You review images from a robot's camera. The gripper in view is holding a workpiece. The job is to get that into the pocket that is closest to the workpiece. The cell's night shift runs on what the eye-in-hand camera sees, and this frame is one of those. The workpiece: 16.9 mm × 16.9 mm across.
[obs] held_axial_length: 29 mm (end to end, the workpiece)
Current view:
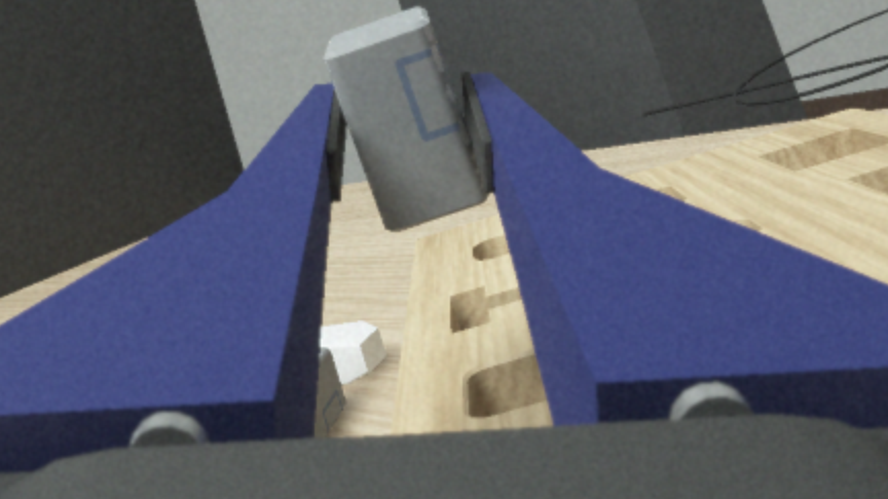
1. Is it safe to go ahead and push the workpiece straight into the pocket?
Not yet. Tilt the workpiece's rear end 10° further from the camera, pivoting on its tip. Shift the workpiece 5.1 mm to the right and 4.3 mm further from the camera. Then slide it straight in.
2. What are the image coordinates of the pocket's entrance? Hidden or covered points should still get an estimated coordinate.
[526, 376]
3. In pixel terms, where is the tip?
[436, 200]
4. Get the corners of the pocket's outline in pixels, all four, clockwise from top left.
[465, 370], [577, 337], [597, 383], [468, 420]
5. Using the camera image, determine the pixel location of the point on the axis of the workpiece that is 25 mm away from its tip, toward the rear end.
[383, 52]
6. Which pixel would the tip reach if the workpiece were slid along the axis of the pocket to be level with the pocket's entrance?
[498, 396]
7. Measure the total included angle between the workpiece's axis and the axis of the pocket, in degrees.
10°
